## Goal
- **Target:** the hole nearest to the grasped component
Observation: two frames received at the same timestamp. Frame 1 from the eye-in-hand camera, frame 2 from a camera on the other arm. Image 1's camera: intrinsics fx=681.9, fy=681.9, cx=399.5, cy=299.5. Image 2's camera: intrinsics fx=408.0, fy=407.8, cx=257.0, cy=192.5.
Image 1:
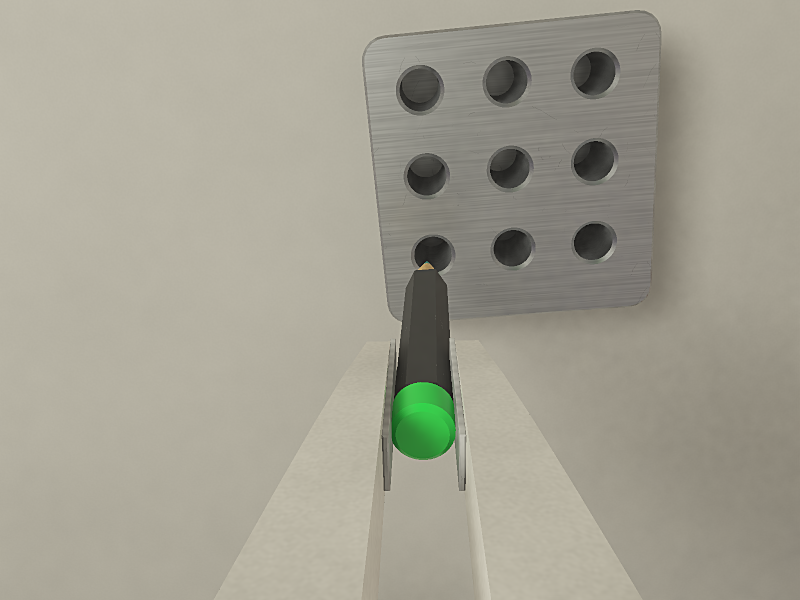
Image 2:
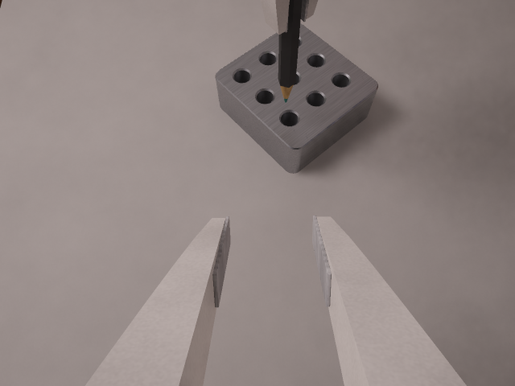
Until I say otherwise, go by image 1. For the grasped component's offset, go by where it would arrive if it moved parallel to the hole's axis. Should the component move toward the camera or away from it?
away
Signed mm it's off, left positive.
2 mm
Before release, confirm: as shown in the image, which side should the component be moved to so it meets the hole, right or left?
Right
